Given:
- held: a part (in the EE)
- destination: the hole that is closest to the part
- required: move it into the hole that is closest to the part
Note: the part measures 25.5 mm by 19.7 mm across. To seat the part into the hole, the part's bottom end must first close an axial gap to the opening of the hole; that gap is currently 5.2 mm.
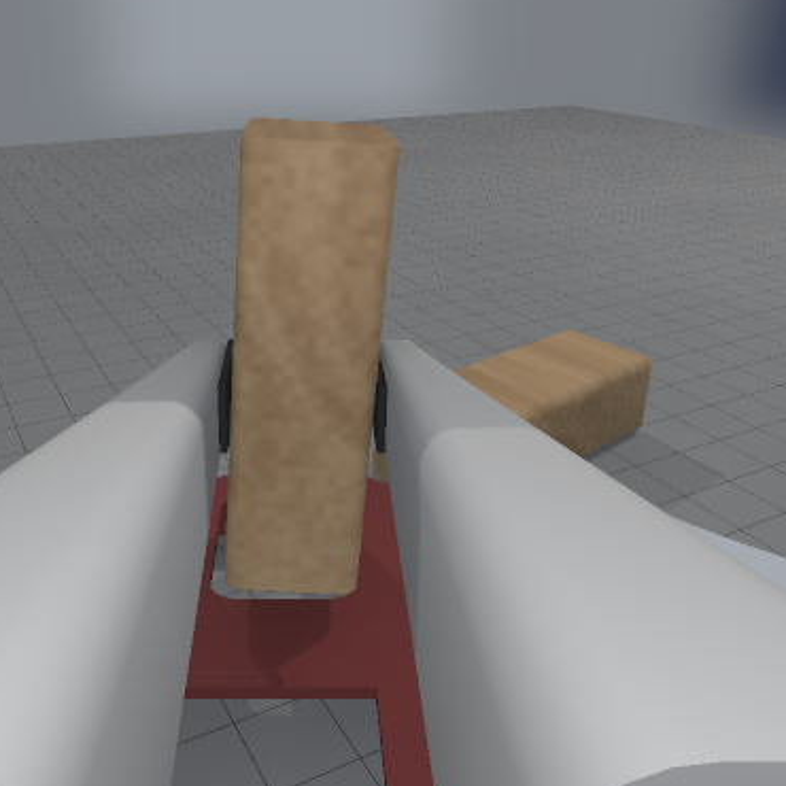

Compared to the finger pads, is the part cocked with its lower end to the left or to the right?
left

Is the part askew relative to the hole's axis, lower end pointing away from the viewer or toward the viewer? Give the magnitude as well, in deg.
toward, 3°

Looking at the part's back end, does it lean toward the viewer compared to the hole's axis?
no

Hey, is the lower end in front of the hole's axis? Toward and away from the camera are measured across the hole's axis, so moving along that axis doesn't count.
yes

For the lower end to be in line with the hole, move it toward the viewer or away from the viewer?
away

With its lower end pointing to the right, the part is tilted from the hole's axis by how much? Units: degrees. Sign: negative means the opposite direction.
-4

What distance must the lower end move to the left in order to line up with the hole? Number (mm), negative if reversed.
+1

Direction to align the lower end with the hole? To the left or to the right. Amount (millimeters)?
left, 1 mm
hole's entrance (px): [284, 541]
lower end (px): [291, 544]
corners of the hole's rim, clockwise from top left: [223, 494], [348, 494], [358, 598], [206, 598]
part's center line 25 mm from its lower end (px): [300, 401]
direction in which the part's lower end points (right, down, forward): [-0.06, 0.94, 0.34]
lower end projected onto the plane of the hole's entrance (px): [291, 571]
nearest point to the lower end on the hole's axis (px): [284, 516]
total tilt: 5°
